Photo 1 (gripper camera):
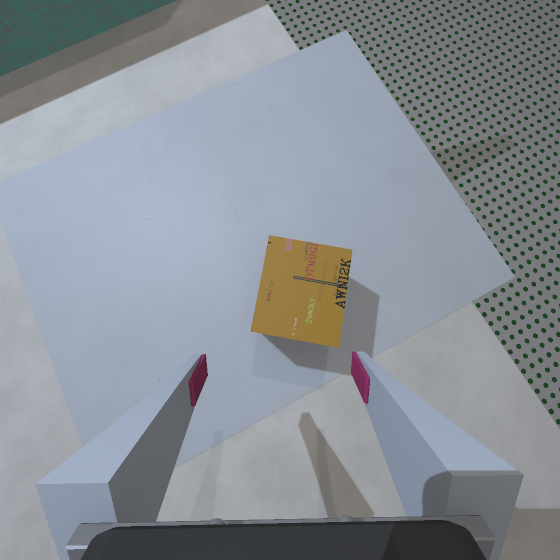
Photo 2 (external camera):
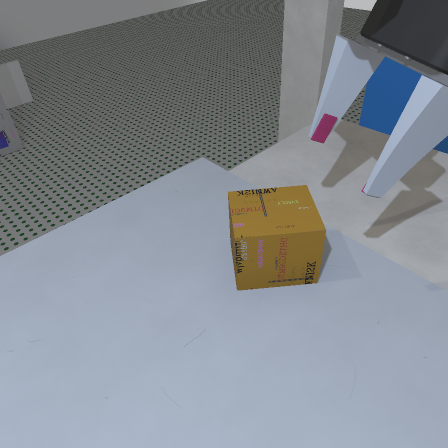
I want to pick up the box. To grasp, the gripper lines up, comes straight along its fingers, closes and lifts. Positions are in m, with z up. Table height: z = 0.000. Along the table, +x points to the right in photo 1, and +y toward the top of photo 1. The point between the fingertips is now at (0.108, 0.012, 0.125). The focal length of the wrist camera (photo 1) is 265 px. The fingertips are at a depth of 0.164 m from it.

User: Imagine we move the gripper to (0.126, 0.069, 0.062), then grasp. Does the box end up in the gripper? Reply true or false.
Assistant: true

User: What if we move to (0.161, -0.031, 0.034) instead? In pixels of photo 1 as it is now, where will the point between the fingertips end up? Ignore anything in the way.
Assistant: (336, 397)

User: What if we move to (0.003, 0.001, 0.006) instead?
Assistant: (179, 357)

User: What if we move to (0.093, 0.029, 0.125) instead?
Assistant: (255, 333)

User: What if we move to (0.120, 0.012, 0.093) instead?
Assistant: (296, 357)
